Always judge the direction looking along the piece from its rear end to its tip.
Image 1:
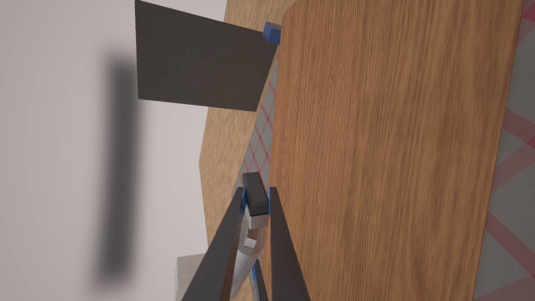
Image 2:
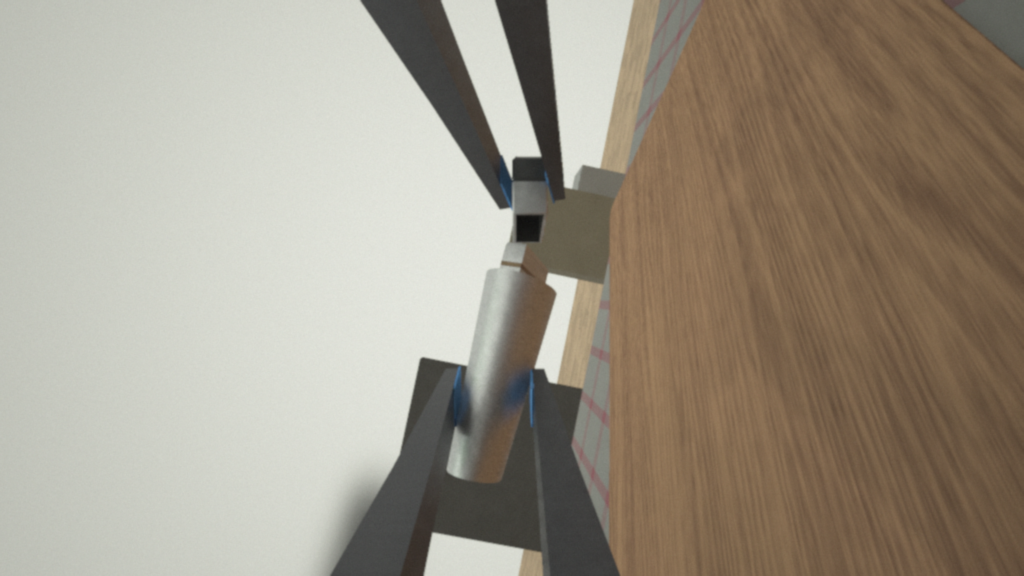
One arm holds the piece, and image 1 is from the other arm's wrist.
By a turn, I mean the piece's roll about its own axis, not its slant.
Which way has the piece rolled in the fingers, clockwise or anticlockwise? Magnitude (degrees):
Anticlockwise, 20 degrees
